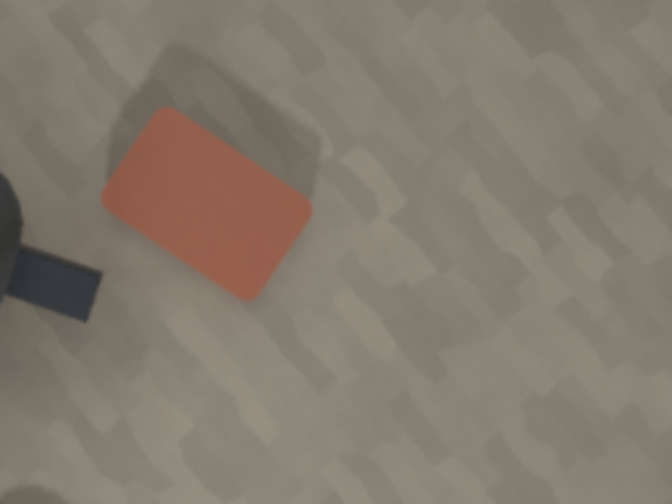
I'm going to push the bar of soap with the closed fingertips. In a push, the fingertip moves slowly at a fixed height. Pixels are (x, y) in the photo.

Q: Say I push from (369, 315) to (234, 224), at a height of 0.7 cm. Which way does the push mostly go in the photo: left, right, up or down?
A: left

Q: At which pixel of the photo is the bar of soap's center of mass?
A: (206, 204)

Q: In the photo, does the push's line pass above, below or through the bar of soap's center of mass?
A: Through it

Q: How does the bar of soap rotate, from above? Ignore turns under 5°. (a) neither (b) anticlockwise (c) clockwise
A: a
